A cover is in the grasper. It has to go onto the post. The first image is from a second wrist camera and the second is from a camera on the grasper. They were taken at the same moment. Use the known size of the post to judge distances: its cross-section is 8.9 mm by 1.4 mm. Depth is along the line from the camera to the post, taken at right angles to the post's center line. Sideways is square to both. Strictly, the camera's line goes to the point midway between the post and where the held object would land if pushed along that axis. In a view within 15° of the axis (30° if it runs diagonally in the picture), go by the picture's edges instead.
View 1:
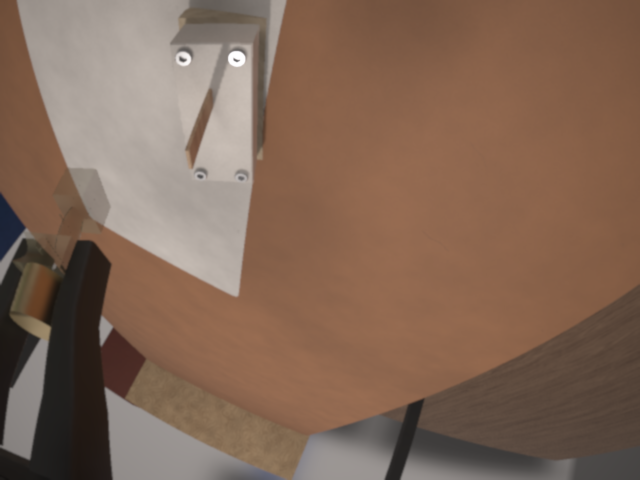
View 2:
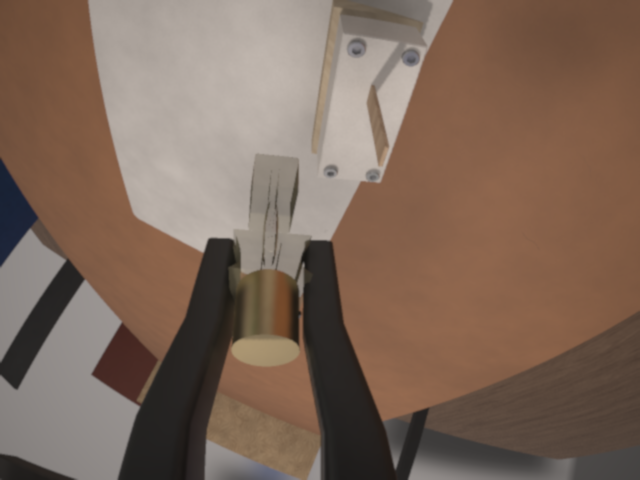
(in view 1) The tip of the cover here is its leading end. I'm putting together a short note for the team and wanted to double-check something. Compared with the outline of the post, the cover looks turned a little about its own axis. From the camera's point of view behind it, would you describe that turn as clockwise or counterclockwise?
Clockwise
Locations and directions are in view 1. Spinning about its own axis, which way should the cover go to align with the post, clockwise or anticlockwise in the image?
It should go anticlockwise.
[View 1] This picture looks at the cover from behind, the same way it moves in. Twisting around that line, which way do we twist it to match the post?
Counterclockwise.
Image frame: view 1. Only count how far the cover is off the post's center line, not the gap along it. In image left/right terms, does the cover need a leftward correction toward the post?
No
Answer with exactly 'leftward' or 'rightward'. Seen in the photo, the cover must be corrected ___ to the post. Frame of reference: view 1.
rightward
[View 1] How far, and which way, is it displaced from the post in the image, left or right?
28 mm left
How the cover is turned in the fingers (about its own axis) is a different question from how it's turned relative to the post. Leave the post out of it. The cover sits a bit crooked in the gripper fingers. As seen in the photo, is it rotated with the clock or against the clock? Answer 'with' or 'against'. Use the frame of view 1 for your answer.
with
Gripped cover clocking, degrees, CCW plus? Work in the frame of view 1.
-8.7°
